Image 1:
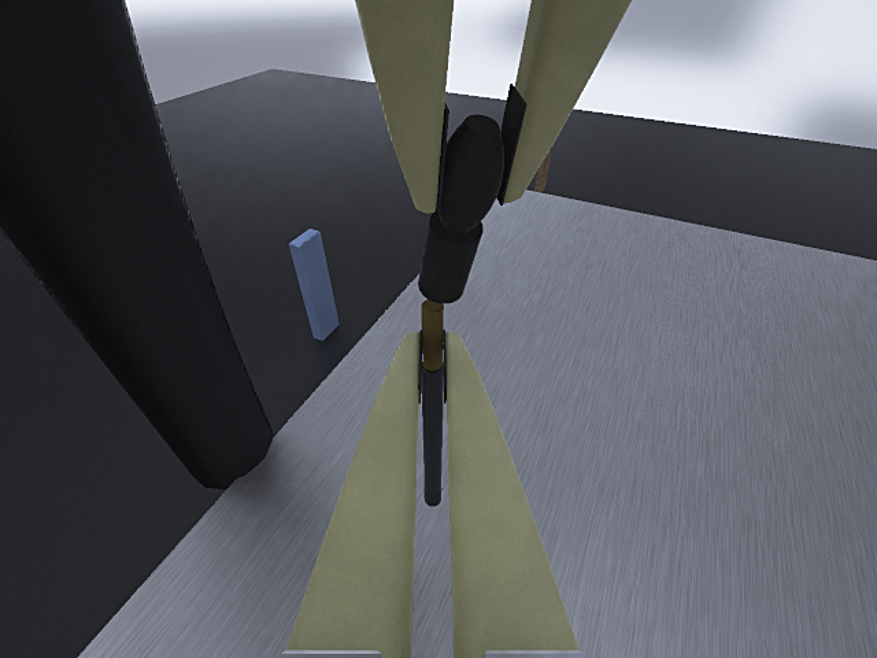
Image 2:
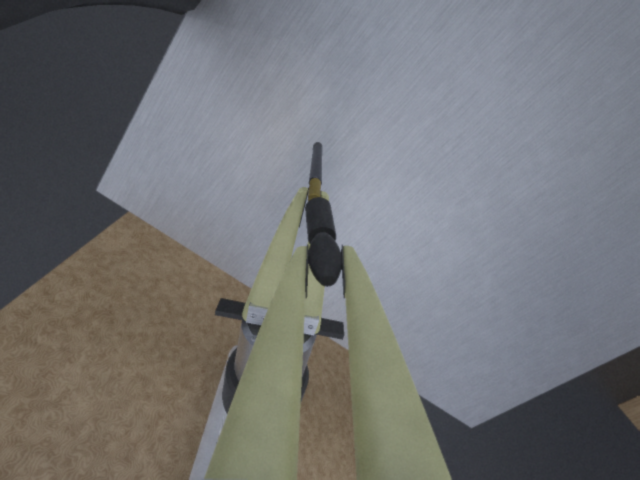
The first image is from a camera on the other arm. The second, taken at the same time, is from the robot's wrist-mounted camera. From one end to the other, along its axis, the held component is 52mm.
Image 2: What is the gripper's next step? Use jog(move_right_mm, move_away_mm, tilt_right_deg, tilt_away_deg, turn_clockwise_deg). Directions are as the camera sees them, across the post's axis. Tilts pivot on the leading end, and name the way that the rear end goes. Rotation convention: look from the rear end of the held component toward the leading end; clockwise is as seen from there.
jog(-2.4, -1.4, -6, -14, 0)
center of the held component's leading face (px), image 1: (440, 286)
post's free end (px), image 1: (432, 304)
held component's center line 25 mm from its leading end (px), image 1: (456, 224)
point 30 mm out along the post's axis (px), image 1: (432, 219)
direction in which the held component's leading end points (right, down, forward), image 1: [-0.15, 0.57, 0.81]
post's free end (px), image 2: (314, 199)
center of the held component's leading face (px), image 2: (318, 207)
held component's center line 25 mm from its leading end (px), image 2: (322, 238)
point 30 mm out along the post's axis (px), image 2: (312, 222)
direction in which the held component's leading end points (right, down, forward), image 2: [-0.08, -0.69, 0.72]
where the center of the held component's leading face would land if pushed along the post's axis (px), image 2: (318, 202)
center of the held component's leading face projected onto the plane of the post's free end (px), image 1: (440, 305)
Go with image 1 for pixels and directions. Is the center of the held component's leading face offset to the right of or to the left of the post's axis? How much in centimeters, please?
0.27 cm right
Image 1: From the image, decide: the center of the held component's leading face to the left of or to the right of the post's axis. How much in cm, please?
0.27 cm right
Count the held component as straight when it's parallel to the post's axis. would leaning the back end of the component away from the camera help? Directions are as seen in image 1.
yes
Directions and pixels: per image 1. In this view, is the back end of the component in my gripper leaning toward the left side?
No
